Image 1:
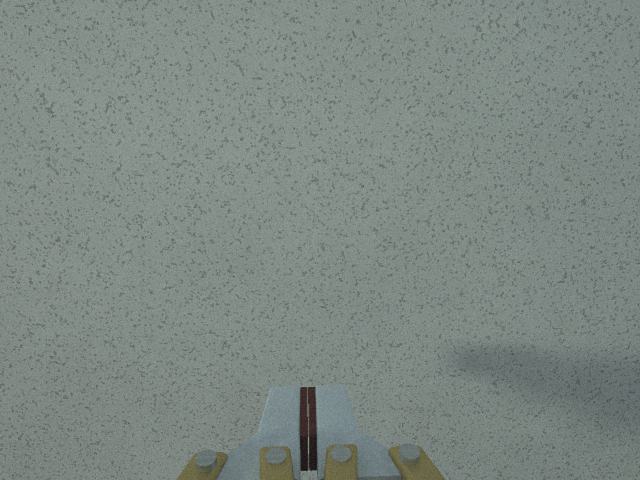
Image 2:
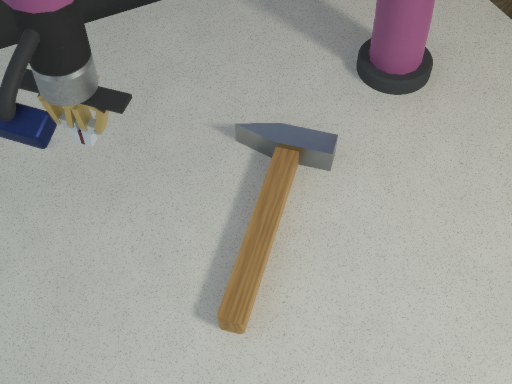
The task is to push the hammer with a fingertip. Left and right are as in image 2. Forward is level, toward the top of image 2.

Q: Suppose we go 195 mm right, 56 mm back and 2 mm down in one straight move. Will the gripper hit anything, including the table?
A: No.
